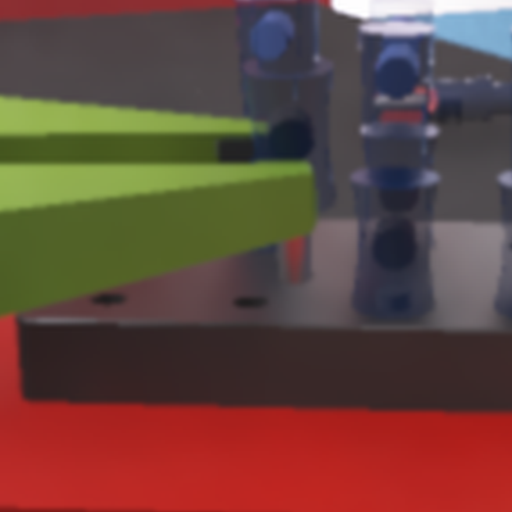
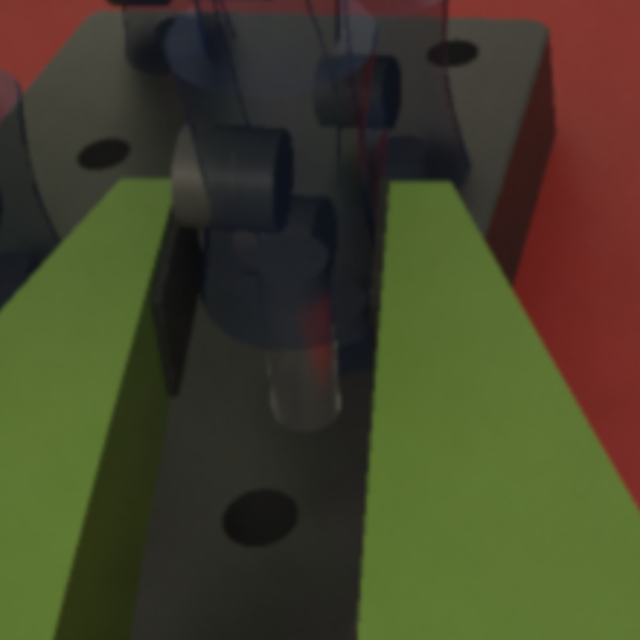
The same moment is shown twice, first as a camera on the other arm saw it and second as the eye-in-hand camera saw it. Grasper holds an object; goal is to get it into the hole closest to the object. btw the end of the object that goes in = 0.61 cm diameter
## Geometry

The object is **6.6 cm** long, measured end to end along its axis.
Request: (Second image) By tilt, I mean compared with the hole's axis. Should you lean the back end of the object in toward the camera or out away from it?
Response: away

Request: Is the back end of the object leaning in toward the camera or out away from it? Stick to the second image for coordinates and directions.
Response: toward

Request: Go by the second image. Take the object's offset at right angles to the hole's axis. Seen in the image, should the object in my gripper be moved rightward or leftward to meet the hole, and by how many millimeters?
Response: Leftward, 6.6 mm

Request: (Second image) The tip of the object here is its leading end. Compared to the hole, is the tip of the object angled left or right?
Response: Left.

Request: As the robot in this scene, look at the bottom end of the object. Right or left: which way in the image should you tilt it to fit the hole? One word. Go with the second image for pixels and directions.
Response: right

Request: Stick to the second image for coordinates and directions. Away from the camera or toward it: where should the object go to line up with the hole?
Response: Toward it

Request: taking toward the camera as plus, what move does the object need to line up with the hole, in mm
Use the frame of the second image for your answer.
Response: +6.5 mm

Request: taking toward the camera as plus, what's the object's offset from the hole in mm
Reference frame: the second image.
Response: -6.5 mm
